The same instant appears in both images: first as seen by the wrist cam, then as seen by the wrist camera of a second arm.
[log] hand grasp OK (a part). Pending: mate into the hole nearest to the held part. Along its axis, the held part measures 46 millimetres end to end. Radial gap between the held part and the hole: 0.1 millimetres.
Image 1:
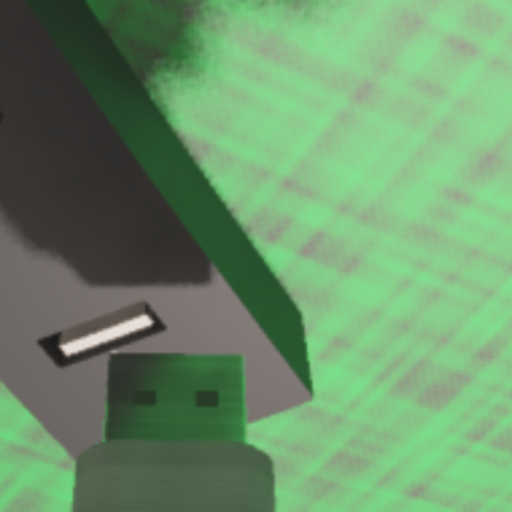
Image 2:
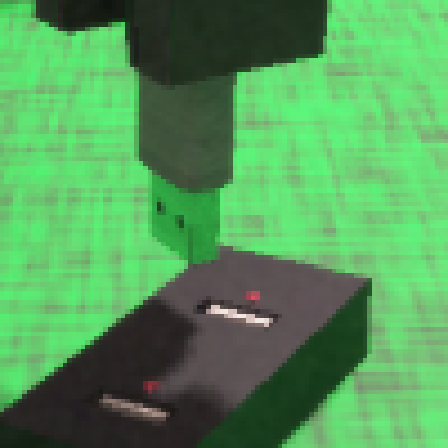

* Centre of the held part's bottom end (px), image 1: [176, 368]
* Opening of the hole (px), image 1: [101, 335]
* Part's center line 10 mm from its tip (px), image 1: [174, 451]
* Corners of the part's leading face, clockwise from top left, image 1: [109, 350], [243, 352], [241, 384], [109, 382]
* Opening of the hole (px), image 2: [236, 313]
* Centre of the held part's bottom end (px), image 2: [182, 247]
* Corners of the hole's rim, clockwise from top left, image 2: [191, 310], [207, 297], [282, 315], [267, 329]
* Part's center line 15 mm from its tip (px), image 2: [184, 150]
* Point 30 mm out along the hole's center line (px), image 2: [236, 116]
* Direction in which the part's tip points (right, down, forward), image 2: [-0.03, 0.88, 0.47]
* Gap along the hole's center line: 8.8 mm
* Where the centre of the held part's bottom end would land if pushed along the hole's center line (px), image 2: [184, 302]
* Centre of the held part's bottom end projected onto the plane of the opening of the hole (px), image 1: [173, 302]
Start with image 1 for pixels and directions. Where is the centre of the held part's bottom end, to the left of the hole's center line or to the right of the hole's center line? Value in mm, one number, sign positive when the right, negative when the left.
+7.0
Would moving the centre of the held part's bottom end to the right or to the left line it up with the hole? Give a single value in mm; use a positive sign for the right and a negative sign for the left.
-7.0
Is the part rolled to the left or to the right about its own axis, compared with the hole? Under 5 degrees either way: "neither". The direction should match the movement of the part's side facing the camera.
Right
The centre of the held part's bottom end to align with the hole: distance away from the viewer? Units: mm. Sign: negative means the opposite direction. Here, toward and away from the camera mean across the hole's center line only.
+4.7
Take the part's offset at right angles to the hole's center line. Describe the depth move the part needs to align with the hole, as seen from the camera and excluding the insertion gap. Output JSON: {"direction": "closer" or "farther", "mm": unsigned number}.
{"direction": "farther", "mm": 4.7}
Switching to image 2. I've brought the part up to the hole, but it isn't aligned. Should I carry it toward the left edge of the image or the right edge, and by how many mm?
The right edge, 7.6 mm
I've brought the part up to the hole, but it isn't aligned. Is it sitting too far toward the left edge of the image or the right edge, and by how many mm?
The left edge, 7.6 mm
